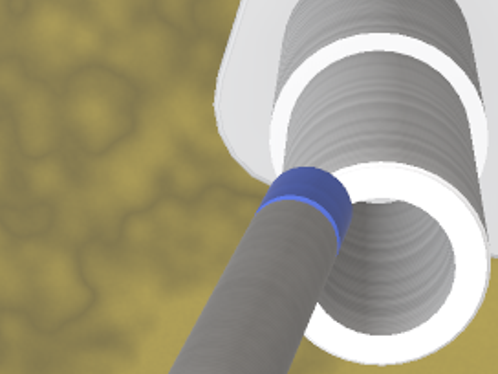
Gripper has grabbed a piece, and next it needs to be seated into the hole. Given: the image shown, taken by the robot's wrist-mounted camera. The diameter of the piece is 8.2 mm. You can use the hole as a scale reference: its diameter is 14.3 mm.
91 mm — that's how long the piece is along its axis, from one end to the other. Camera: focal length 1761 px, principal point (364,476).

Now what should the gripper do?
Tilt the piece's rear end 9.0° to the right and 2.0° nearer to the camera, pivoting on its leading end. Shift the piece 6.8 mm to the right and 7.0 mm further from the camera. Then guide it straight in.
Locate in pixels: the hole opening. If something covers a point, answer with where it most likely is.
(381,268)
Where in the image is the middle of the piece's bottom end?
(310,204)
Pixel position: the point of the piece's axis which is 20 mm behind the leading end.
(267,294)
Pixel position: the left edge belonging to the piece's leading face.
(278,201)
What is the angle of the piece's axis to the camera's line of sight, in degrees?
24.7
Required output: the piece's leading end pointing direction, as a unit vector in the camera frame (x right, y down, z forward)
[0.16, -0.51, 0.85]
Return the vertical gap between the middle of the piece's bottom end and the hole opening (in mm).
1.8
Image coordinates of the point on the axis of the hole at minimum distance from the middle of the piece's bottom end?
(381,275)
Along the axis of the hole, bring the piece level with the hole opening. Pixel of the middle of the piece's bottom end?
(311,197)
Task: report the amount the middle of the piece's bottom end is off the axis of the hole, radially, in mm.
9.8
